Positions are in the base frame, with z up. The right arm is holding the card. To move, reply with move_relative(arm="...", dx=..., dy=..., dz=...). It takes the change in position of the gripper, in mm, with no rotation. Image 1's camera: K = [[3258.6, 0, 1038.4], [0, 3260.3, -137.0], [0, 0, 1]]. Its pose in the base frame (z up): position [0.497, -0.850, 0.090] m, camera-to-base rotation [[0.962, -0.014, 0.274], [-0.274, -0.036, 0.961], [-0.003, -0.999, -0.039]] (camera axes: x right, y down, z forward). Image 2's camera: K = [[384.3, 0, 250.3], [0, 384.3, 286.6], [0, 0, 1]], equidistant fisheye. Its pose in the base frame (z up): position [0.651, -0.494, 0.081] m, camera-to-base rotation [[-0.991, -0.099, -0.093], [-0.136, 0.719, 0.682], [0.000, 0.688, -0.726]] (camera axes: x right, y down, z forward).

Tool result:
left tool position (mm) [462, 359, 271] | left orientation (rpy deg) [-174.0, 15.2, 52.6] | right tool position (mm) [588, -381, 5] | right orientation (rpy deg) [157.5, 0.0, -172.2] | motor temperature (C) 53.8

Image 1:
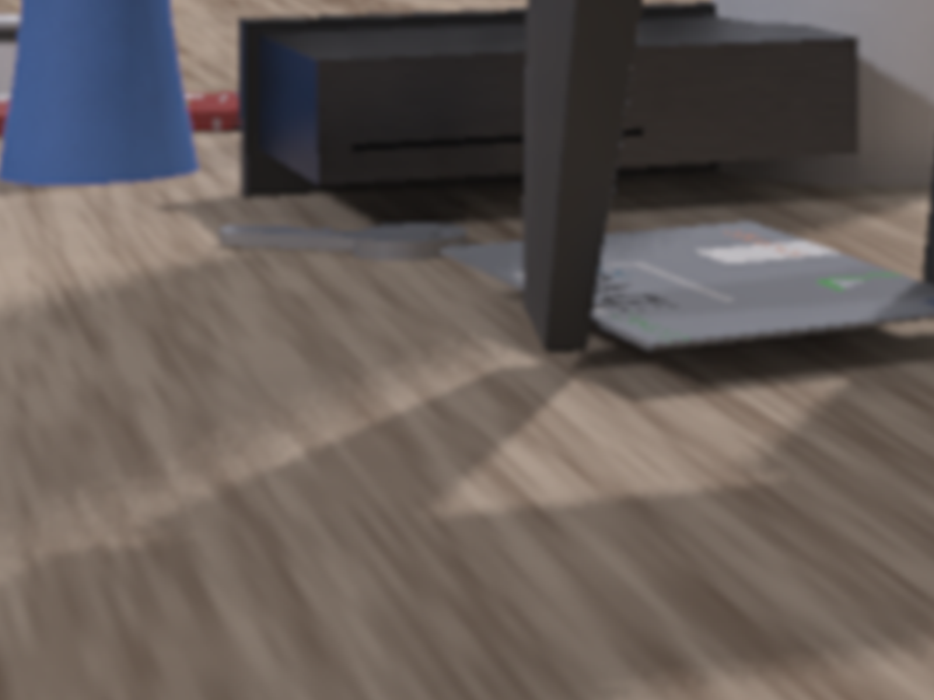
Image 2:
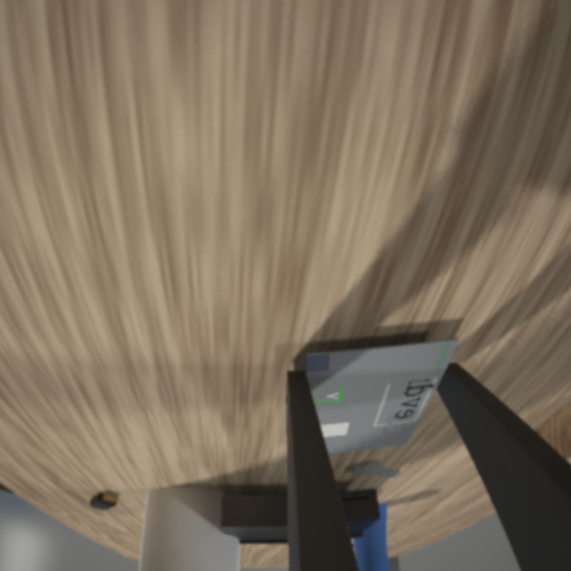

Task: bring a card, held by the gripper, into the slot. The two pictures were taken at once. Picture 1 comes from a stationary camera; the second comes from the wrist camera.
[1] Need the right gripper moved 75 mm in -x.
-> move_relative(arm="right", dx=-75, dy=0, dz=0)
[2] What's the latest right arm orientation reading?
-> [157.5, 0.0, -172.2]
